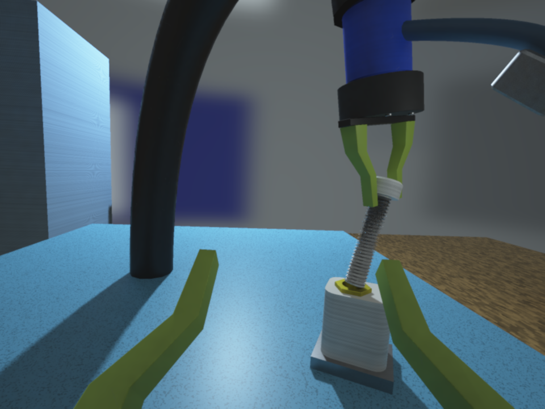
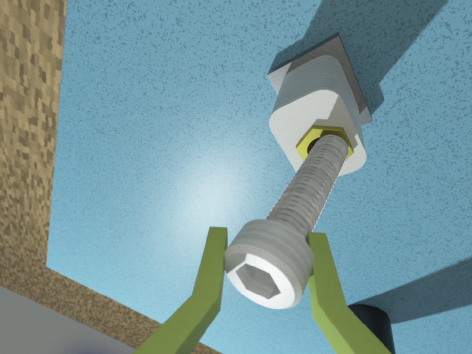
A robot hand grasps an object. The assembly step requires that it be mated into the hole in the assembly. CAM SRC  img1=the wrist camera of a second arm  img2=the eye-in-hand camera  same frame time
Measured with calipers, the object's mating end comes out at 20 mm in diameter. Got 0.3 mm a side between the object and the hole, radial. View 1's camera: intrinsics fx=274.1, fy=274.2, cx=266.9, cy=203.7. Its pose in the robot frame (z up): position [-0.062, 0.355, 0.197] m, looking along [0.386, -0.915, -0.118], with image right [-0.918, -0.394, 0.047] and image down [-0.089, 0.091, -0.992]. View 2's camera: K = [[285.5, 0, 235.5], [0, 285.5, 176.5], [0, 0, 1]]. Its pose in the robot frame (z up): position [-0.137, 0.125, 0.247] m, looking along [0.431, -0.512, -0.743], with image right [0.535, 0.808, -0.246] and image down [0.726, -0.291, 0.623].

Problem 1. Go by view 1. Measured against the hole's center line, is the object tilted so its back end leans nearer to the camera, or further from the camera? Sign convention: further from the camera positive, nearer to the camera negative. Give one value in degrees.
10
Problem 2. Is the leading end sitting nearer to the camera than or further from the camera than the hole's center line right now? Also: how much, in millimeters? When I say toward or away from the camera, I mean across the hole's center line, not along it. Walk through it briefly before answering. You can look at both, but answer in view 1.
View 1: leading end at [354, 283], hole at [352, 284]
View 2: leading end at [331, 148], hole at [324, 150]
Let g be the gap along the axis, d the offset away from view 1's camera, and s the offset to the right in view 1
s ≈ 1.1 mm
In view 1 it looks 1.2 mm out along the axis: 0.93 g + 0.36 d = 1.2
In view 2 it looks 4.5 mm across the axis (right is positive): -0.88 d - 0.47 s = 4.5
Solving: g = 3.5 mm, d = -5.7 mm
Answer: nearer, 5.7 mm
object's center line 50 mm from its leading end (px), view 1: [369, 233]
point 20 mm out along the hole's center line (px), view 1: [354, 265]
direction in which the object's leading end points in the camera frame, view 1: [-0.29, 0.96, 0.02]
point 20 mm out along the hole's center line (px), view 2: [323, 170]
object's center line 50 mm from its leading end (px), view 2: [305, 195]
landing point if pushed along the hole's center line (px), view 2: [331, 145]
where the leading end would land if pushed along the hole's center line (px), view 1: [353, 287]
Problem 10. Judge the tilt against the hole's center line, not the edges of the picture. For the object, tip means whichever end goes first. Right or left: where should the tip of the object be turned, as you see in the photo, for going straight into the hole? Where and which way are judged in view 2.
left
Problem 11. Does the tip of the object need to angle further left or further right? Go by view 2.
Further left
